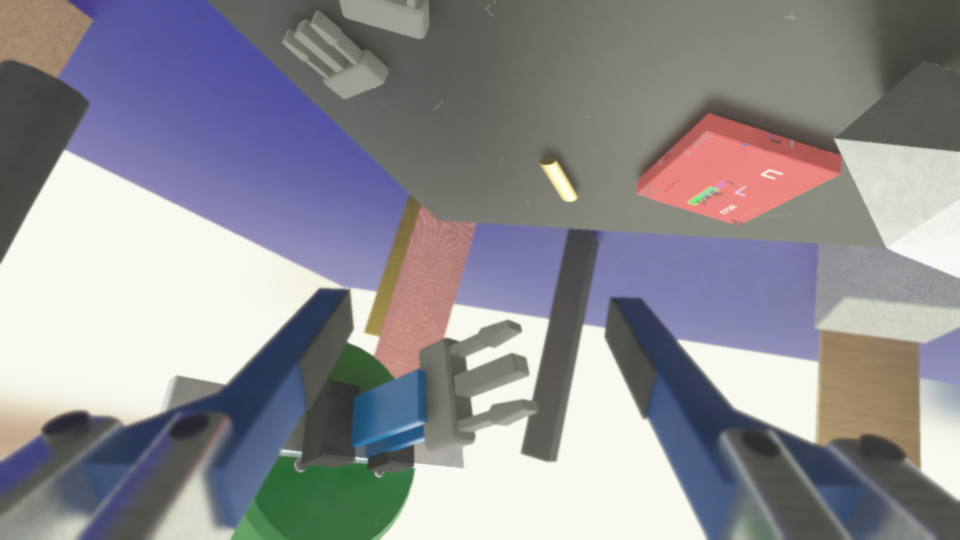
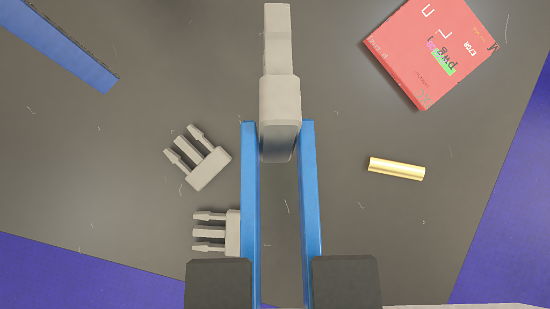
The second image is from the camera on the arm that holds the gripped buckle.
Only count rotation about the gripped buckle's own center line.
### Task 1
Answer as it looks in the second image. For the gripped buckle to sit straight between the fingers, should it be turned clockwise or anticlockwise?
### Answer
anticlockwise

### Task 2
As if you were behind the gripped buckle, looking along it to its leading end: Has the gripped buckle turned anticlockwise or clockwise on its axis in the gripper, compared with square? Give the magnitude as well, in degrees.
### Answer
clockwise, 4°
